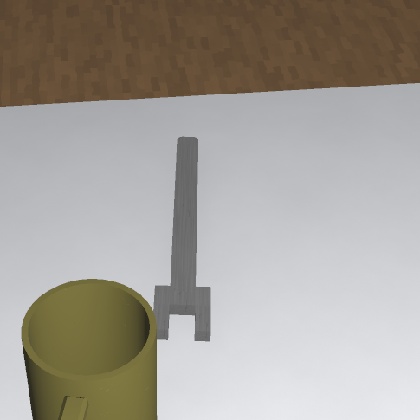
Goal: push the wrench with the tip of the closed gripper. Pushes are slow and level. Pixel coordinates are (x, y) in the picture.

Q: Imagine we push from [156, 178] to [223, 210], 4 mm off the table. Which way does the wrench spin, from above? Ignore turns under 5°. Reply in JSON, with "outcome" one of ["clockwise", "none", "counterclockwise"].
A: {"outcome": "clockwise"}
